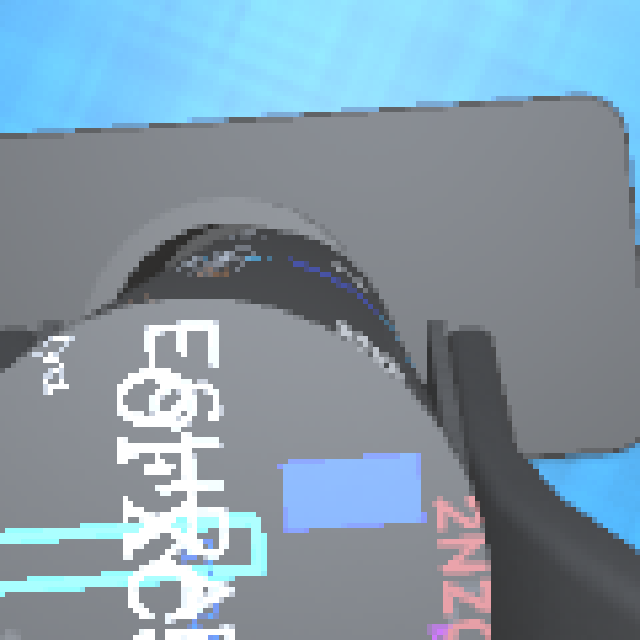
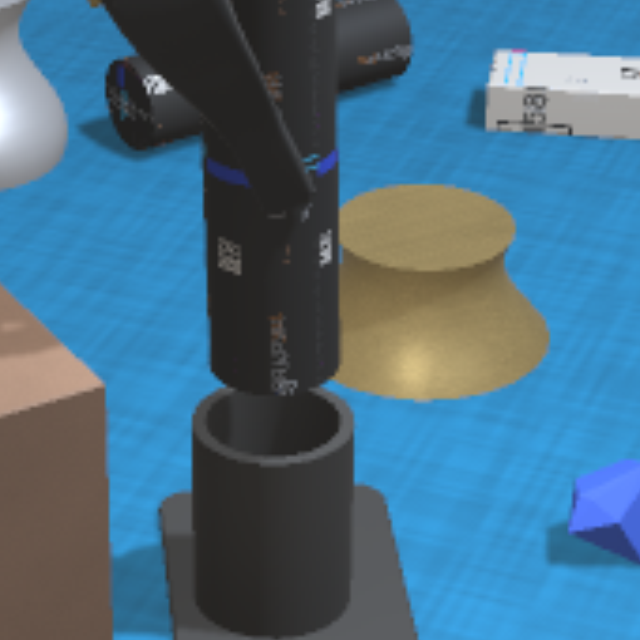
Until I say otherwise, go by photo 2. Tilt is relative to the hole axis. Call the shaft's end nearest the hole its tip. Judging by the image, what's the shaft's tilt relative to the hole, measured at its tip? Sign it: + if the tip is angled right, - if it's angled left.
1.6°
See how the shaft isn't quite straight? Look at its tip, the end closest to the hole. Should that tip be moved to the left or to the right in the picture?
Left
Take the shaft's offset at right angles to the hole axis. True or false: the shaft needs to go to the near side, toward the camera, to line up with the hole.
False
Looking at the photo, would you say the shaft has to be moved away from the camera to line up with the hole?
Yes
